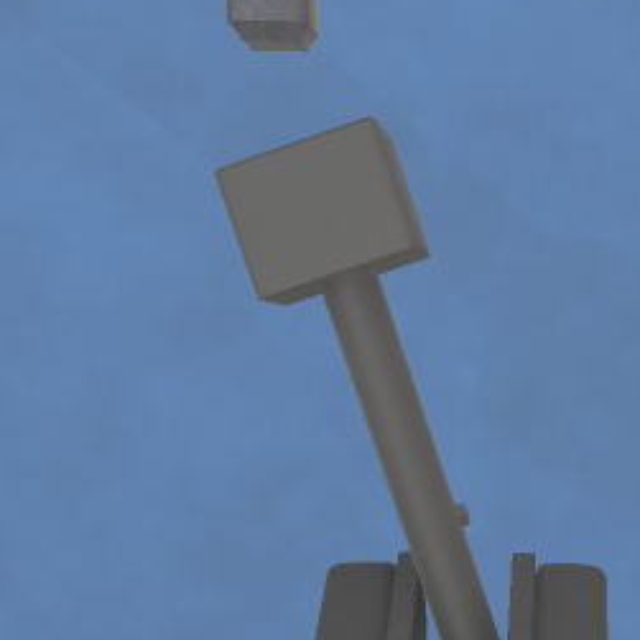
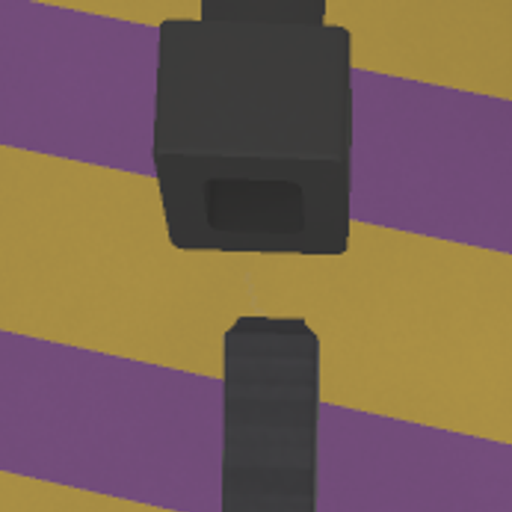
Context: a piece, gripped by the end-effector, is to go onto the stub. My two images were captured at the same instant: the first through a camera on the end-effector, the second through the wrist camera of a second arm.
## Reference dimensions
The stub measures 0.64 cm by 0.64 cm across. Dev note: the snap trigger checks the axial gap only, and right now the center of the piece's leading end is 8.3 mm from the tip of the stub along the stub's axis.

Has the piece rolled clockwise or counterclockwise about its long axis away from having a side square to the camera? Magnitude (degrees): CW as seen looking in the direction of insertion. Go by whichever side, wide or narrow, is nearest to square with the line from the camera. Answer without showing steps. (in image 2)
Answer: clockwise, 5°
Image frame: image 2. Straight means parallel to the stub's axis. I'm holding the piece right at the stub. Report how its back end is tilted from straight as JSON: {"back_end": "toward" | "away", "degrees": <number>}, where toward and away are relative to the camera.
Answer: {"back_end": "away", "degrees": 18}
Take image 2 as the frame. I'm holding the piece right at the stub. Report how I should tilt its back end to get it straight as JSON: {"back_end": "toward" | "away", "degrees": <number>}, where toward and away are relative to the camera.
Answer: {"back_end": "toward", "degrees": 18}
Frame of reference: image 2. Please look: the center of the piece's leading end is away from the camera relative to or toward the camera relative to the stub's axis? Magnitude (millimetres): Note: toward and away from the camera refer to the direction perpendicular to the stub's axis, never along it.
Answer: away, 3 mm
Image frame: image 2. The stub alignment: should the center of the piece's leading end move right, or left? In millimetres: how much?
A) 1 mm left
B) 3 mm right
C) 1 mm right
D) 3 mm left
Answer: C
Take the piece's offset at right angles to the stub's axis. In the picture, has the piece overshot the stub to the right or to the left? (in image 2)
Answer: It has overshot to the left.
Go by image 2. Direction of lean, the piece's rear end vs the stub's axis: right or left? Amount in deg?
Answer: right, 1°
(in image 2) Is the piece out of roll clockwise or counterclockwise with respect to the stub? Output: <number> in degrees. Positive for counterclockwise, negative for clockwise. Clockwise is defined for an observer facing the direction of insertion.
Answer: 0
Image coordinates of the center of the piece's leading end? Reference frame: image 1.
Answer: (306, 153)
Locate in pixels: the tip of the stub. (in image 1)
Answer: (274, 46)
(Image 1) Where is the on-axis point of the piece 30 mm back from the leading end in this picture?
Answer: (427, 513)
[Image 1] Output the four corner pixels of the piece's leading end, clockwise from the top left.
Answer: (210, 170), (373, 113), (393, 138), (245, 189)
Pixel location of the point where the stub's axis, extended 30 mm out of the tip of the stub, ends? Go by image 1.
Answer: (284, 429)
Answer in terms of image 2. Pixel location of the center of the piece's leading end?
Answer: (254, 206)
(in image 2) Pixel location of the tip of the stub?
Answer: (273, 322)
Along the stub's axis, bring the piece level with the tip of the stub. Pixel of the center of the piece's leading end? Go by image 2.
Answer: (252, 327)
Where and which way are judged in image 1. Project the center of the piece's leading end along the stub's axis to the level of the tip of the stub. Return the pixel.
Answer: (303, 42)
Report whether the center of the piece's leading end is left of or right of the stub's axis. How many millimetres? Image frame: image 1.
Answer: right, 2 mm
